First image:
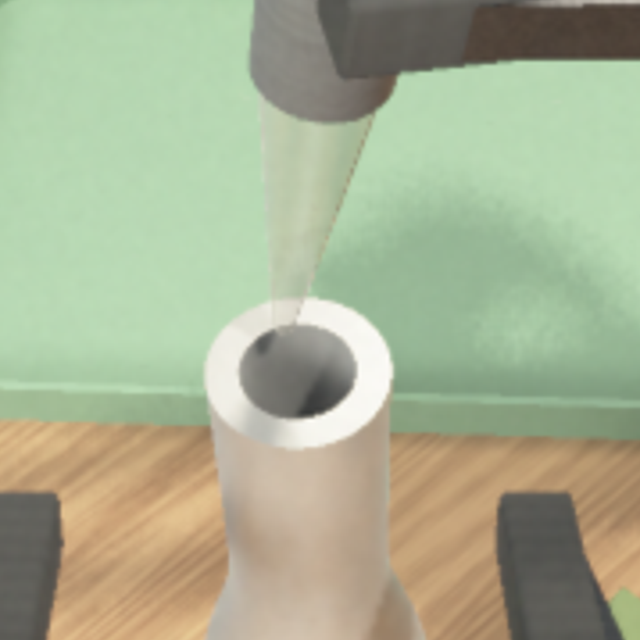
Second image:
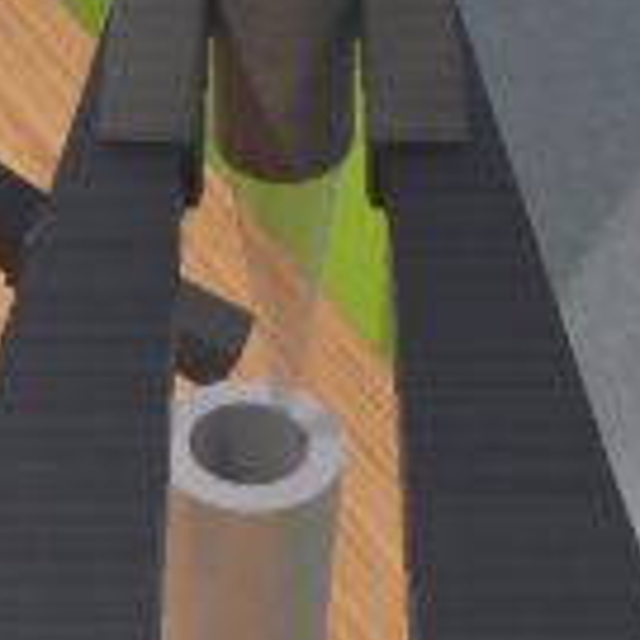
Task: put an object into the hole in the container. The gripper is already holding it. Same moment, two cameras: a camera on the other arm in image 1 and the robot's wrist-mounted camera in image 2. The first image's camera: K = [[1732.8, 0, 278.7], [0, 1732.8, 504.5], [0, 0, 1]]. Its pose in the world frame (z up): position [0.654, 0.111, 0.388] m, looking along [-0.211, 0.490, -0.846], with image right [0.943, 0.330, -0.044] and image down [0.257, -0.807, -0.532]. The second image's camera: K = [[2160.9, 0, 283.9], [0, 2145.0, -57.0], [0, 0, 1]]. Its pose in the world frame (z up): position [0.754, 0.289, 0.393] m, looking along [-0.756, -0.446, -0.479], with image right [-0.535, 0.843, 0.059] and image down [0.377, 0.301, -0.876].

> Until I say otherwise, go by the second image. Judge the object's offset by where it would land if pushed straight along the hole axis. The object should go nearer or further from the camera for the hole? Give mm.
Nearer, 0.8 mm.
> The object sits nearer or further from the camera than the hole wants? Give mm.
Further, 0.8 mm.
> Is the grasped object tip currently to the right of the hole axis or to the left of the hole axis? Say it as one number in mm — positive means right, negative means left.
+3.2
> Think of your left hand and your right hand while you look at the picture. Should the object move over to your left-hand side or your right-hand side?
It should move over to the left-hand side.
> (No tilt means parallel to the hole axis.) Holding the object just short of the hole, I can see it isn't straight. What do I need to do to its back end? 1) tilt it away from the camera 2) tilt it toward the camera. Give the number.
1
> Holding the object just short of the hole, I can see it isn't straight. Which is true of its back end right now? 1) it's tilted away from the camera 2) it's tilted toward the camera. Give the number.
2
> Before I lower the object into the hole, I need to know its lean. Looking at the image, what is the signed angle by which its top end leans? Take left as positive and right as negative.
3°
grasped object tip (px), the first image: (283, 326)
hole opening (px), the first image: (297, 370)
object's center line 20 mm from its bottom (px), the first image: (303, 194)
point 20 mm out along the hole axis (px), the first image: (290, 238)
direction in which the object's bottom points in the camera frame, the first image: [-0.09, 0.50, 0.86]
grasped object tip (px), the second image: (284, 414)
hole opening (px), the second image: (249, 443)
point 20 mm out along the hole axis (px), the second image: (260, 280)
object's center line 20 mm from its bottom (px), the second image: (284, 266)
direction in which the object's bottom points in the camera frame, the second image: [0.00, 0.81, 0.58]
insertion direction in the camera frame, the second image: [-0.06, 0.88, 0.48]
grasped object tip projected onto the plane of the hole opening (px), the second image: (282, 440)
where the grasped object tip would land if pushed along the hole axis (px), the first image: (284, 347)
